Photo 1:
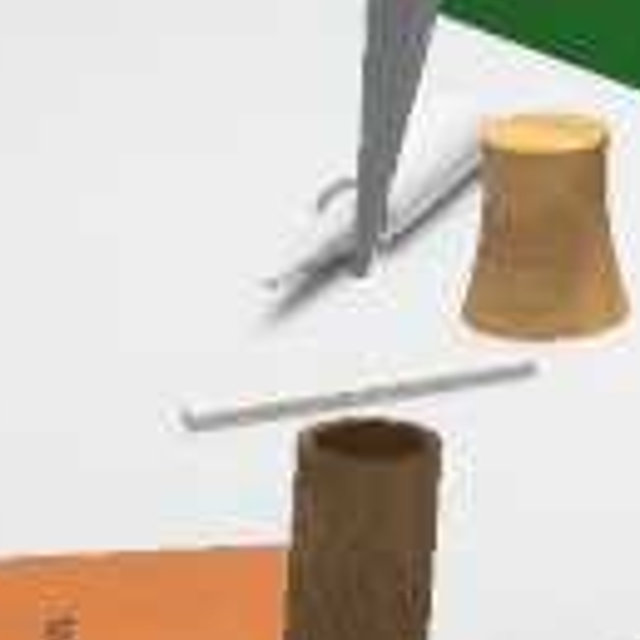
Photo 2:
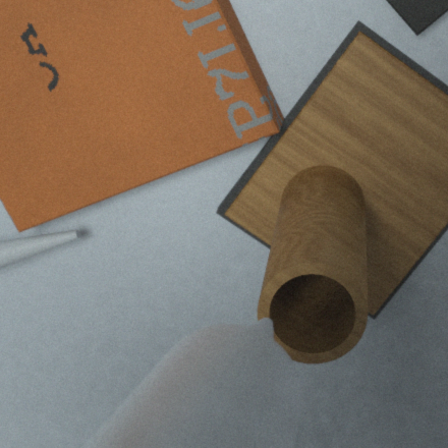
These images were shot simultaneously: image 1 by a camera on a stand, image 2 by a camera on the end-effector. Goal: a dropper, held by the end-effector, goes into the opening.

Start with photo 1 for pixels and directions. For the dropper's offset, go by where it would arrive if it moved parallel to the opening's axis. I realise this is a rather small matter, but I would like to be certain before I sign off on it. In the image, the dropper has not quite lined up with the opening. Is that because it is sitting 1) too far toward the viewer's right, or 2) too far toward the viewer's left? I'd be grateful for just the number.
2
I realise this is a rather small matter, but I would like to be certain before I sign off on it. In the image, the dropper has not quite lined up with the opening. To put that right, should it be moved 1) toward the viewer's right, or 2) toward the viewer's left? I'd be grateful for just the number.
1
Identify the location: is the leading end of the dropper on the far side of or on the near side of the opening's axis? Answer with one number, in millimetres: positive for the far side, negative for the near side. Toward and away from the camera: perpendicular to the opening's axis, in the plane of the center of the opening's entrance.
9.9
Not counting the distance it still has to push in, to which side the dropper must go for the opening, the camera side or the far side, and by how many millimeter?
To the camera side, 9.9 mm.
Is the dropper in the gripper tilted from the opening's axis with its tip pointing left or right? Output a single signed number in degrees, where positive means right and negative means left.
-5
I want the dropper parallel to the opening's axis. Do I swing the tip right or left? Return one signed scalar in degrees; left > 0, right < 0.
-5
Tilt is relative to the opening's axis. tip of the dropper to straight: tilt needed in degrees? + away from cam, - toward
+14°
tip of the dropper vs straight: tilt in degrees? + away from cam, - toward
-14°
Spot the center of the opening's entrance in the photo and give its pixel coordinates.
(370, 440)
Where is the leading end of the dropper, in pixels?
(359, 277)
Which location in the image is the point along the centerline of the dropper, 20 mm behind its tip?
(381, 137)
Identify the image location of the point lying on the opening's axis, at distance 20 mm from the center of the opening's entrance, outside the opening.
(379, 304)
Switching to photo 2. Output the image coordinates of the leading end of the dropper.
(266, 324)
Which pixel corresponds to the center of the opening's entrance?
(312, 314)
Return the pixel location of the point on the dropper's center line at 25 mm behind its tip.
(247, 361)
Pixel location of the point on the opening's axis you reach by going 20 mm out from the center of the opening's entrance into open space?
(307, 368)
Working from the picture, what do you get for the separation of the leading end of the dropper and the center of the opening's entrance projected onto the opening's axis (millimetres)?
20.6
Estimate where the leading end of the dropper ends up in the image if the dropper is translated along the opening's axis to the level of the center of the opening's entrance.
(276, 272)
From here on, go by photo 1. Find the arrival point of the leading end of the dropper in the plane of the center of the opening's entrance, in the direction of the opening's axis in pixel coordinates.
(350, 415)
